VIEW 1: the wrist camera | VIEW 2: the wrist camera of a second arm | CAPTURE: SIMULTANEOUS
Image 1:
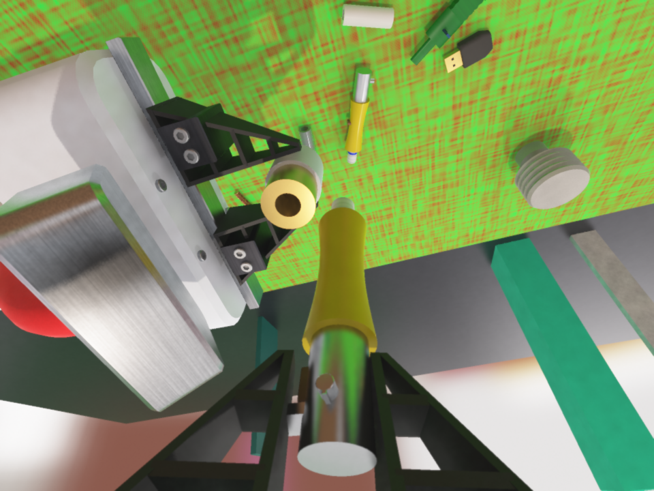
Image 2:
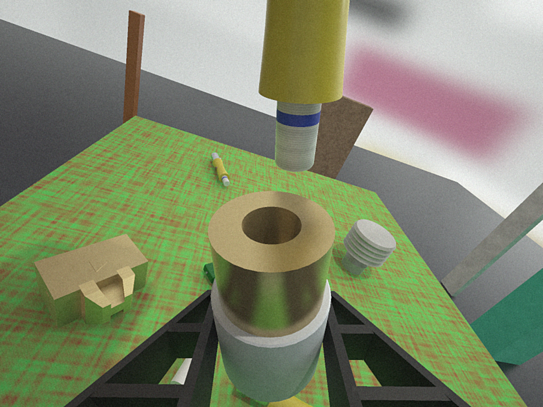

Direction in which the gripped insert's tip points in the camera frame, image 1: [0.05, -0.57, 0.82]
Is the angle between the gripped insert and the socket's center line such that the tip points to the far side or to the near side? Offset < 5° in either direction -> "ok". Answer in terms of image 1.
ok
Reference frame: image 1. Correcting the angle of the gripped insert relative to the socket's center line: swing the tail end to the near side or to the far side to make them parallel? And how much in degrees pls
2° to the near side
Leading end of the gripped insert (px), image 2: (294, 162)
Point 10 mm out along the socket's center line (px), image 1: (284, 218)
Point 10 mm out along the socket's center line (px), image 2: (272, 168)
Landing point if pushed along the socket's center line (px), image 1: (342, 205)
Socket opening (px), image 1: (288, 205)
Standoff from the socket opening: 2 mm
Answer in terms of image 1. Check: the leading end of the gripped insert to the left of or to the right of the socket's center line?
Right
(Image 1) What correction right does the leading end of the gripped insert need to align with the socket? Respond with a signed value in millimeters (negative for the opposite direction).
-20
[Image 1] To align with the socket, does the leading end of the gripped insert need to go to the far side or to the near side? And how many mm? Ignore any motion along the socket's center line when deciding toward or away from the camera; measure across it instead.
3 mm to the far side
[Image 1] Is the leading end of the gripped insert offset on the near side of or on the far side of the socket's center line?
Near side
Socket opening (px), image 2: (271, 223)
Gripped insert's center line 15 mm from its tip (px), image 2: (300, 91)
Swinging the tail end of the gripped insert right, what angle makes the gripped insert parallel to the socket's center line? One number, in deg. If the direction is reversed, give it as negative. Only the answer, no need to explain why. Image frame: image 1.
1
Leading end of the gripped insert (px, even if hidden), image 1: (342, 207)
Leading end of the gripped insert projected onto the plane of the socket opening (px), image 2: (293, 168)
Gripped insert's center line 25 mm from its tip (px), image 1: (341, 246)
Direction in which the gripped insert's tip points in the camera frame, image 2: [-0.03, 0.81, 0.59]
